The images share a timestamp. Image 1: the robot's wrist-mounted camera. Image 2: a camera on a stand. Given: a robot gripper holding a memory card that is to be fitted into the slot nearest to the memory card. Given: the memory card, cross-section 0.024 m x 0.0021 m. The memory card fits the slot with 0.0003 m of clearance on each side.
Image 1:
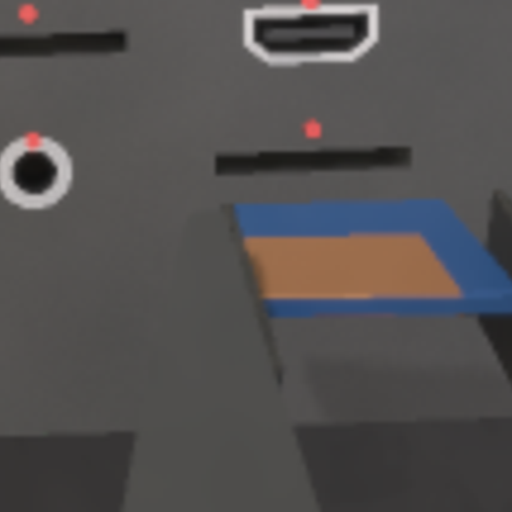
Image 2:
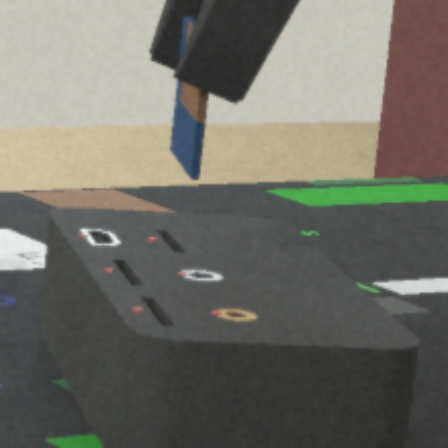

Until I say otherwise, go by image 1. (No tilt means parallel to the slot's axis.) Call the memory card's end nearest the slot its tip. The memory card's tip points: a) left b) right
b
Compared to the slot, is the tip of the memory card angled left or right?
Right.
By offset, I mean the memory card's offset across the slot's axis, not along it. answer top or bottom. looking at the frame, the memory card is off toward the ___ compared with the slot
bottom
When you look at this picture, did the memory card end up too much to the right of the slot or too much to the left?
left
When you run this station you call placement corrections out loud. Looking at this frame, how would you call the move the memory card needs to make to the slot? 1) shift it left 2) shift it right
2
